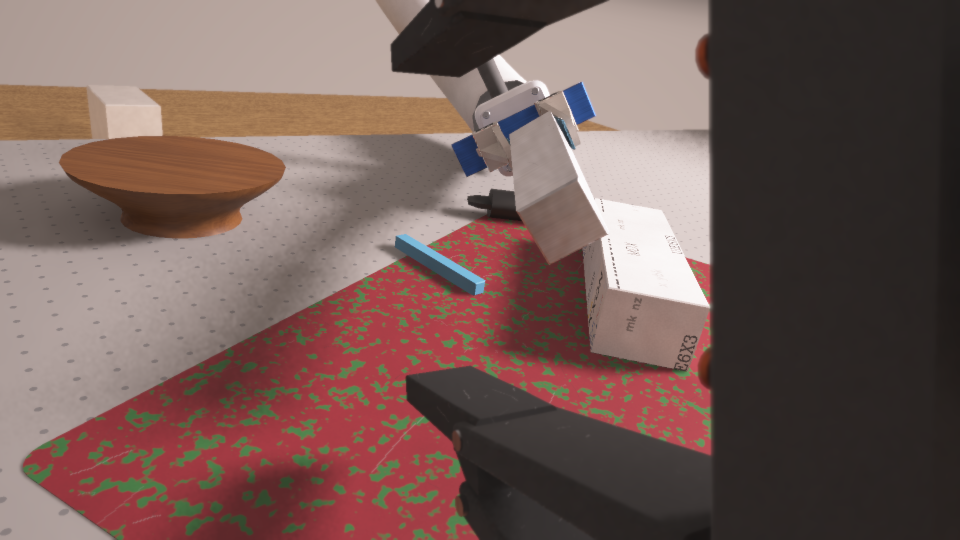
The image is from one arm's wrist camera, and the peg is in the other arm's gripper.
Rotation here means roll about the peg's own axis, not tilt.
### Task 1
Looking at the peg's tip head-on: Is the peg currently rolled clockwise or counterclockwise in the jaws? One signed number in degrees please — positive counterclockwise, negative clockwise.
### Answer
+6
